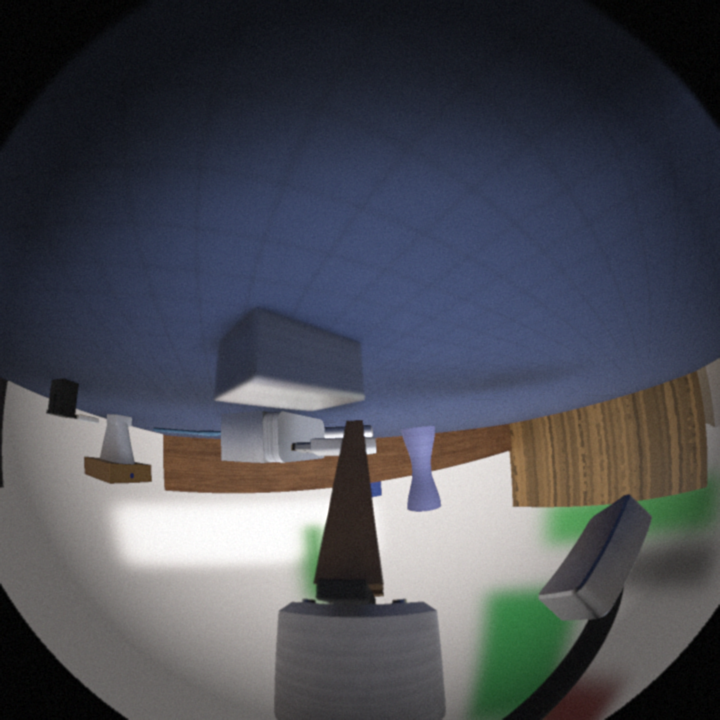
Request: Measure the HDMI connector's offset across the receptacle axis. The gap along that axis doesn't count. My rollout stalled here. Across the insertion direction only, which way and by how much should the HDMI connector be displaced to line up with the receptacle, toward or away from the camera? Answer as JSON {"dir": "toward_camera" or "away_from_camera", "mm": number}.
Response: {"dir": "away_from_camera", "mm": 24.2}

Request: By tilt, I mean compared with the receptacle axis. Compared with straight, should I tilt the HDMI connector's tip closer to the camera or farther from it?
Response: Farther from the camera.
